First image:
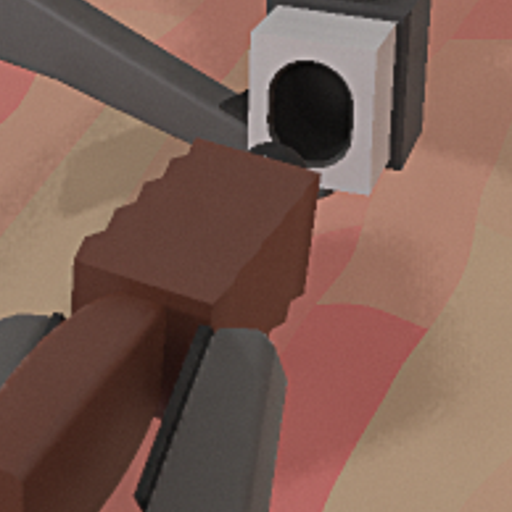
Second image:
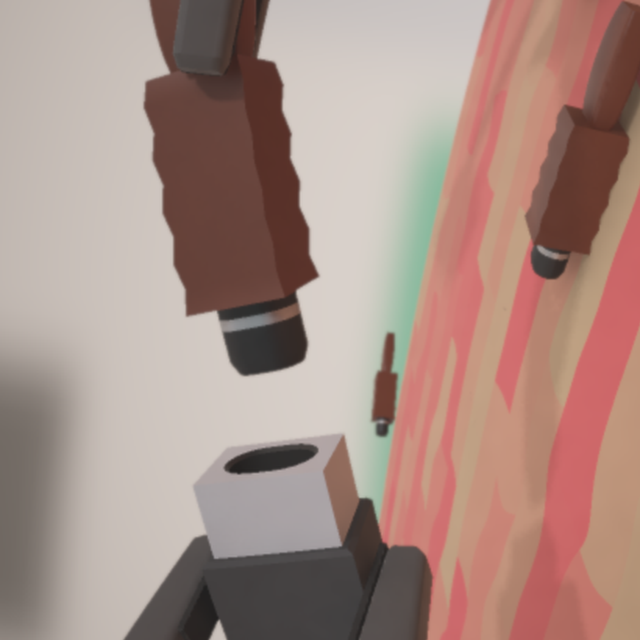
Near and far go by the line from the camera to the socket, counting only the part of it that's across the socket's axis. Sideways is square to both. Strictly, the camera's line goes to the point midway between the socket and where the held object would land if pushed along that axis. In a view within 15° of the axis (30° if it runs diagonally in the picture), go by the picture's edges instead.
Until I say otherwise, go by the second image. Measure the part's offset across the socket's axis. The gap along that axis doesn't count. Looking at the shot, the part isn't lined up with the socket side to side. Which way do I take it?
Left
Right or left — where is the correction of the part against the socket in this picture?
Left
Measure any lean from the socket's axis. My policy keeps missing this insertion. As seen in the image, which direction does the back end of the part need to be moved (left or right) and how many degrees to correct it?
Right, 3 degrees
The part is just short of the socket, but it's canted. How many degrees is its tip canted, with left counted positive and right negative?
-3°
